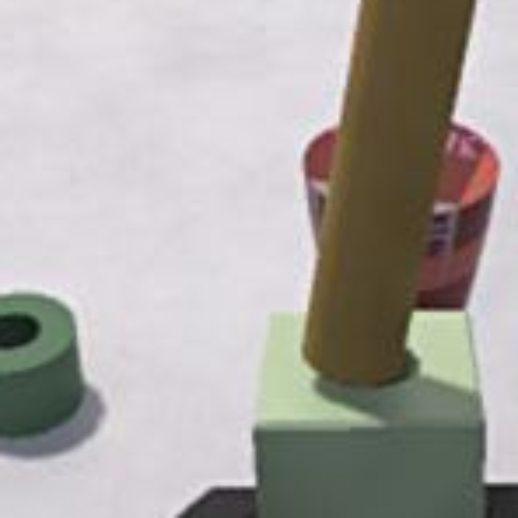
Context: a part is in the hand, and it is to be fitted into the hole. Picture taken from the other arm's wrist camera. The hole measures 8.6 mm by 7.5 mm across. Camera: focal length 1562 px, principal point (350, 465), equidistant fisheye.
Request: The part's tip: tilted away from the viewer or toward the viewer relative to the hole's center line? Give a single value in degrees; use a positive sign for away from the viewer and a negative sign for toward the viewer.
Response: 5

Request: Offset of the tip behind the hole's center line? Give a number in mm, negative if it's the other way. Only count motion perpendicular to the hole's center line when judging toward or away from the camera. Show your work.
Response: Tip at (350, 360), hole at (368, 362)
Gap along the axis ≈ 1.4 mm
Pushed straight in, it lands at (351, 377)
Its miss has a component of 15.3 px toward the viewer
Scale that way ≈ 6.4 px/mm
Offset = 15.3 / 6.4 = 2.4 mm
=> -2.4

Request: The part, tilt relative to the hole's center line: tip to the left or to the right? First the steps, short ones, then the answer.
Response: Tip at (350, 360)
20 mm back along its center line: (400, 93)
If it were straight, that would be at (345, 81)
The difference has a component of 55.2 px to the right
At about 15.73 px/mm, that's 55.2 / 15.73 = 3.5 mm
Its tail end leans asin(3.5 / 20) = 10° that way, so its tip points to the left
=> Left

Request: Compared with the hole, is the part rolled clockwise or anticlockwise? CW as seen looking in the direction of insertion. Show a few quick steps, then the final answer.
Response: Across its tip, its midline runs from (308, 369) to (391, 351)
Matched to the hole, that would run from (300, 352) to (400, 367)
So it's rolled about 34° anticlockwise
=> Anticlockwise
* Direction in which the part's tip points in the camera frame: [-0.16, 0.81, 0.57]
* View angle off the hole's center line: 64 degrees
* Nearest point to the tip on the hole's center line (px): (368, 344)
